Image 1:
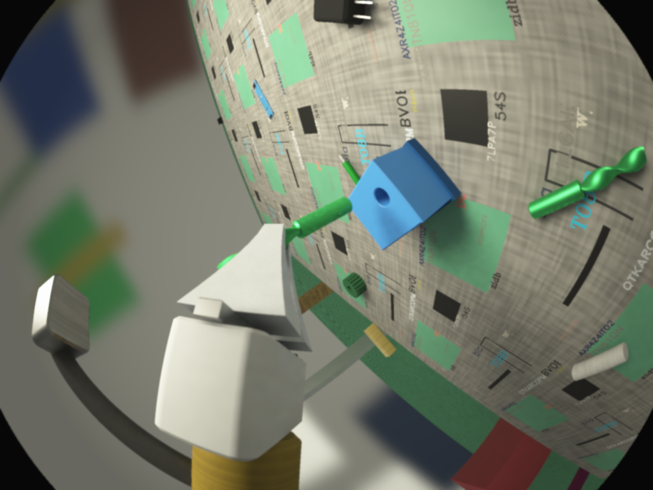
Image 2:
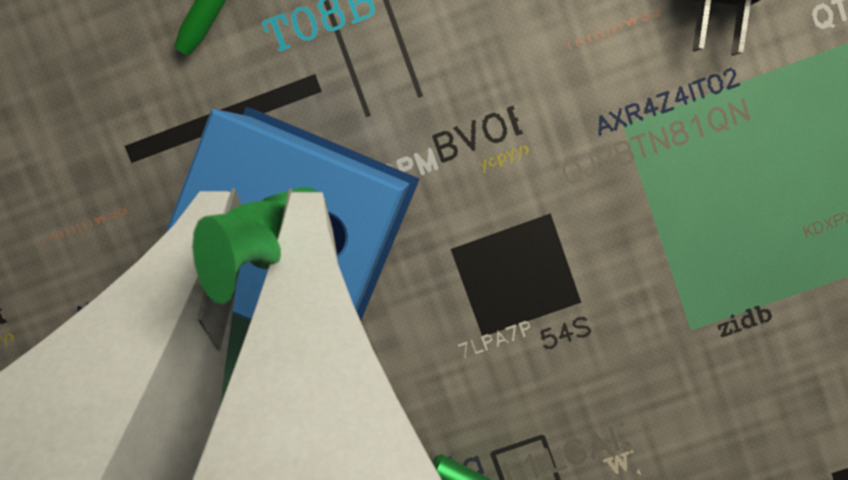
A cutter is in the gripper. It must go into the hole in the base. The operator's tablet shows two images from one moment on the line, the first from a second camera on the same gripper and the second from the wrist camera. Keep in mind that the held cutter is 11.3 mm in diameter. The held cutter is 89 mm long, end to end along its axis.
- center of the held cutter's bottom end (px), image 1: [347, 204]
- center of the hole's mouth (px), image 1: [381, 197]
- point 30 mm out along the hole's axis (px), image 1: [349, 216]
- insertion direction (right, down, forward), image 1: [0.78, -0.50, 0.37]
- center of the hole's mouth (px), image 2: [320, 237]
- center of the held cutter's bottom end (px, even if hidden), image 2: [305, 209]
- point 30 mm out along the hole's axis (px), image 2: [300, 251]
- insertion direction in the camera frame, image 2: [0.02, -0.12, 0.99]
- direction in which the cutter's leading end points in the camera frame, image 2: [-0.04, -0.11, 0.99]
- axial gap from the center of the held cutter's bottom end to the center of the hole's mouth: 23 mm
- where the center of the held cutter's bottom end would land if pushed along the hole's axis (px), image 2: [320, 203]
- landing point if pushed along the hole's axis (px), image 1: [371, 190]
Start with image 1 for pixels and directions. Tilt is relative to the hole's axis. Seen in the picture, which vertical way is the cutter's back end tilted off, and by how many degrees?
Up, 2°
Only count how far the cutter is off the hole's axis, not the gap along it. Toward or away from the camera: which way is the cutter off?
Away from the camera
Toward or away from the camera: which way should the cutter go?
Toward the camera
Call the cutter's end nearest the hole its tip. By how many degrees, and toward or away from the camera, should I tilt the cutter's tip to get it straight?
3 degrees, toward the camera.
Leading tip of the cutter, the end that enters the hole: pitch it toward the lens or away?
Toward the lens
